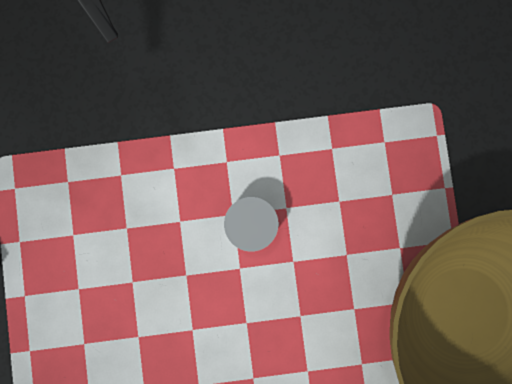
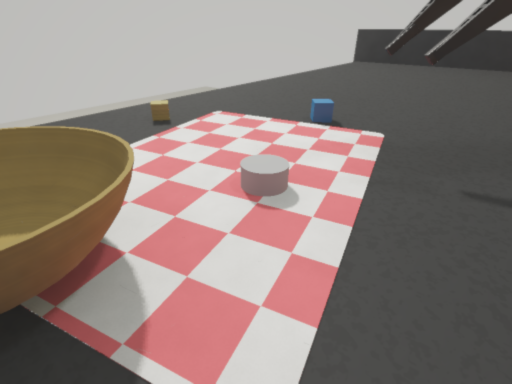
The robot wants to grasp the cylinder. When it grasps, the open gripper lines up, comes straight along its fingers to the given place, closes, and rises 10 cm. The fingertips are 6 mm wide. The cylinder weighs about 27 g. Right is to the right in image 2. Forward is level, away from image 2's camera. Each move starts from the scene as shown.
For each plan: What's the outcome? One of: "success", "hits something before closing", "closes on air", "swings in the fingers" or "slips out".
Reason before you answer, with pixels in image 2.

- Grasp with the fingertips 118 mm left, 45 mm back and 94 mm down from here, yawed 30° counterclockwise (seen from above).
Open fingertips: [249, 156] and [296, 192]
Their height above the table: 11 mm
Way in: clear.
The fingers overlap it by 17 mm from their tips.
Width at the pads: 41 mm
Once gripped, the pads press on it about 10° from head-on.
Weight: about 27 g
Center of mass: [264, 174]
The pads can hold that.
Answer: success

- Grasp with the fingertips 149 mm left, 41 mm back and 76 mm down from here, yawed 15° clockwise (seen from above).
Open fingertips: [214, 170] and [250, 137]
Their height above the table: 29 mm
Way in: clear.
Between the pads: nothing. They close 8 mm to the side of it.
Answer: closes on air

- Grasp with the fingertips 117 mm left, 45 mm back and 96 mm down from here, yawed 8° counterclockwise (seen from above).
Open fingertips: [265, 156] and [278, 197]
Their height above the table: 9 mm
Way in: clear.
The fingers overlap it by 19 mm from their tips.
Width at the pads: 41 mm
Once gripped, the pads press on it about 15° from head-on.
Weight: about 27 g
Center of mass: [264, 174]
The pads can hold that.
Answer: success
